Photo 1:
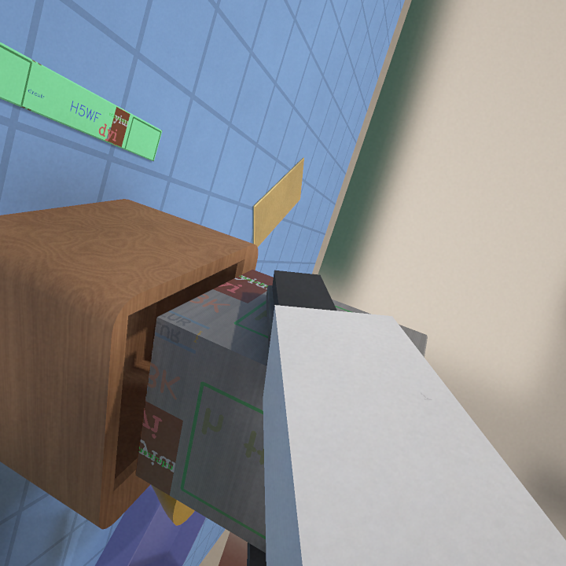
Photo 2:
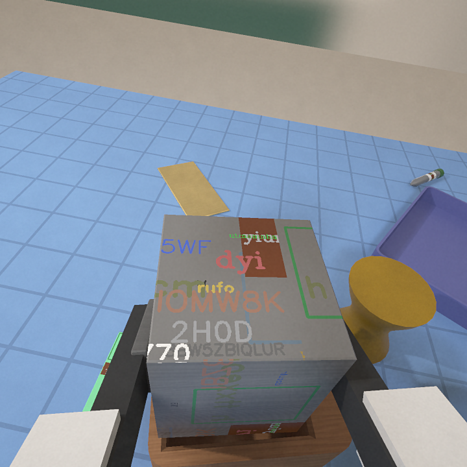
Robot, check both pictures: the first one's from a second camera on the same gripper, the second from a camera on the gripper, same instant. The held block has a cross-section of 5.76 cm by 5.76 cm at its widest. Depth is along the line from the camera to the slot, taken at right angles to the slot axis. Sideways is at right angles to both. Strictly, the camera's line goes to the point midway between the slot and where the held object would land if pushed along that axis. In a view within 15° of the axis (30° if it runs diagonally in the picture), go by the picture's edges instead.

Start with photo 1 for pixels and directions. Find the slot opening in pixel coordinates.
(186, 362)

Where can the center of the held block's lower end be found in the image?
(199, 360)

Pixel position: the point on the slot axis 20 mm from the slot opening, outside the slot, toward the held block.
(233, 384)

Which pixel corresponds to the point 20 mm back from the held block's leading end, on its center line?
(248, 383)

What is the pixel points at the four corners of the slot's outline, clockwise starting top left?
(133, 319), (242, 264), (217, 387), (118, 483)

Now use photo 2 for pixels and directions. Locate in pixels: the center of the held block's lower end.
(225, 366)

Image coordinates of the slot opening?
(233, 367)

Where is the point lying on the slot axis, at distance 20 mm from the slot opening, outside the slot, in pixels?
(238, 348)

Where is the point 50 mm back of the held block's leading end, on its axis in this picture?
(238, 308)

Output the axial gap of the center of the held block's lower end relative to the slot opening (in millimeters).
6.1 mm

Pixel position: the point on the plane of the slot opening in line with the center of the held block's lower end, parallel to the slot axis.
(224, 372)

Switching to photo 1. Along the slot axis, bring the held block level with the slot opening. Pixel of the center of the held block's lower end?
(184, 354)

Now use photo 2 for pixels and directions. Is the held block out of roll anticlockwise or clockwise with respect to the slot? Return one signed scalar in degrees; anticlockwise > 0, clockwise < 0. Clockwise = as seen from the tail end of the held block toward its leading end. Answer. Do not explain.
-2

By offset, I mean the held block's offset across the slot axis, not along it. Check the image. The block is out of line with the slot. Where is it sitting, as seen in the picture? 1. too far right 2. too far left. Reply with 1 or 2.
2

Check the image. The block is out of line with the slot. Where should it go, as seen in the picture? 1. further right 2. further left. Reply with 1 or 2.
1

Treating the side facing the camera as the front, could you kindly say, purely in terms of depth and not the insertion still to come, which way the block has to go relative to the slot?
Toward the back

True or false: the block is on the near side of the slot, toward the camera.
True
